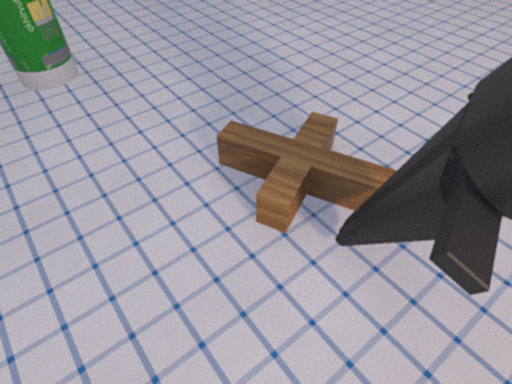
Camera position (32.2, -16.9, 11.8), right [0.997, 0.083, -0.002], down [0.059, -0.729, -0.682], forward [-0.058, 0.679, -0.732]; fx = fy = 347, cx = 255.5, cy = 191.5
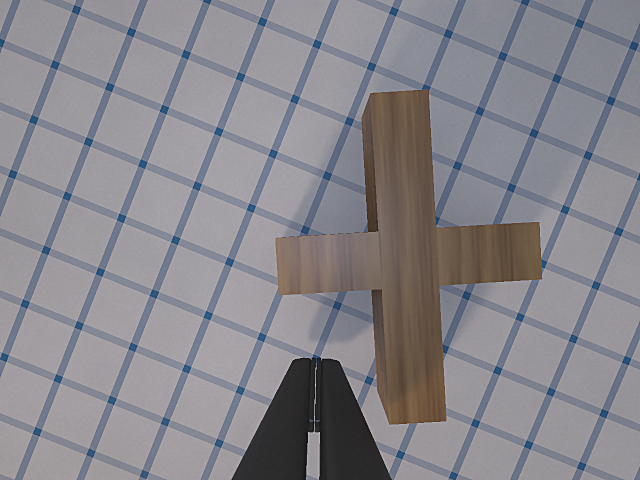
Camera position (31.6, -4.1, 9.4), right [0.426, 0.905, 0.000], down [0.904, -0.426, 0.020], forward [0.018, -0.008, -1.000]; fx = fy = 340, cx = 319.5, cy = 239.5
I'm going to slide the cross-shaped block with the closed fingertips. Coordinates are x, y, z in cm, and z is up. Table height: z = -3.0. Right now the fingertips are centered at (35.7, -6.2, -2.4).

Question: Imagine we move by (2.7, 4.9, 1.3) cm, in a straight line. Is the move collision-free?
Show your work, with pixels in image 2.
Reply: Path of the gripper's tip: (316, 362) to (493, 388)
Height above the table: 0.6 cm to 1.8 cm
After 1.0 cm, a finger hits the cross-shaped block at (390, 417).
Answer: No.

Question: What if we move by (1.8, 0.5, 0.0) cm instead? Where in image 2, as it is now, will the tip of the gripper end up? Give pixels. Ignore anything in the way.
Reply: (349, 402)
